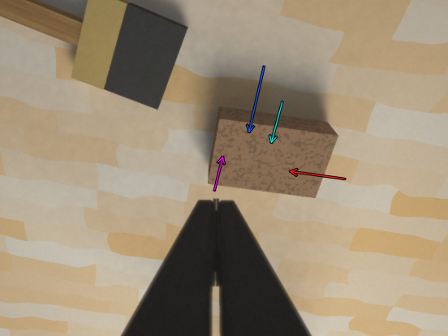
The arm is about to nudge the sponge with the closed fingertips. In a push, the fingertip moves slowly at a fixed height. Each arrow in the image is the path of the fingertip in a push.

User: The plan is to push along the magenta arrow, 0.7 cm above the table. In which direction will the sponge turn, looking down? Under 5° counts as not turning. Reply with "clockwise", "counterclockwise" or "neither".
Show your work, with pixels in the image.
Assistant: The push goes from (214, 190) to (222, 156).
In the image, it goes mostly up.
The center of mass is at (268, 152).
The push's line passes left of the center of mass.
Pushing up, left of the center of mass, turns it clockwise.
Answer: clockwise
